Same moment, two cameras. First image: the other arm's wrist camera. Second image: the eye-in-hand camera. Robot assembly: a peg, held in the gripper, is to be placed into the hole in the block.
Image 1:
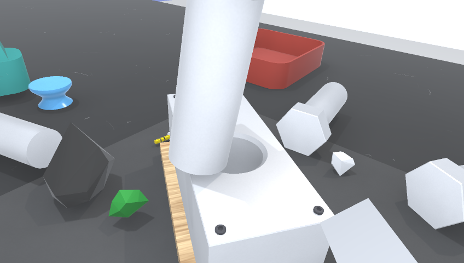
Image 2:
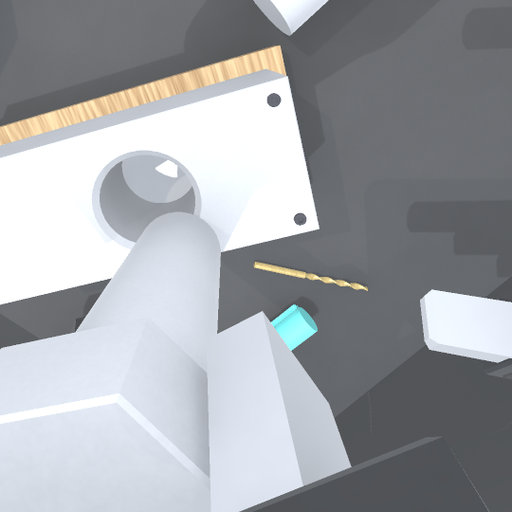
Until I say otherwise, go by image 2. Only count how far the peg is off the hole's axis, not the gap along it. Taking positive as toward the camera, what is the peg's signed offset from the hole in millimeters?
-12.9 mm

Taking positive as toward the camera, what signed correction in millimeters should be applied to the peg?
+12.9 mm

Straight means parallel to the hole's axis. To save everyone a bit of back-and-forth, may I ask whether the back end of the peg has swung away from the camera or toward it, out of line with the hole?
Toward

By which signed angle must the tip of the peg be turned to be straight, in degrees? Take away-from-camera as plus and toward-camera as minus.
-7.2°

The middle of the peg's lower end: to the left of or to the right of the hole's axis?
right

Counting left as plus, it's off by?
-14.0 mm

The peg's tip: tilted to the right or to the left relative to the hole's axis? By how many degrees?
5.2 degrees right

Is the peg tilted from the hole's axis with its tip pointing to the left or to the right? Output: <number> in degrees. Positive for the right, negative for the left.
5.2
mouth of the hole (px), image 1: [231, 150]
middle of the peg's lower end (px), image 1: [198, 157]
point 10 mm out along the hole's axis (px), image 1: [232, 133]
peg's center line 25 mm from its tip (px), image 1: [206, 107]
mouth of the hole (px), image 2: [146, 203]
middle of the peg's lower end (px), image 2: [179, 251]
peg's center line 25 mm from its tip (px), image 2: [168, 285]
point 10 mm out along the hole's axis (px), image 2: [141, 216]
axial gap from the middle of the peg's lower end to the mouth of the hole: 3.2 mm
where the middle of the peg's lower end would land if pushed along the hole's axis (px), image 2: [180, 247]
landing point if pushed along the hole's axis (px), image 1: [198, 162]
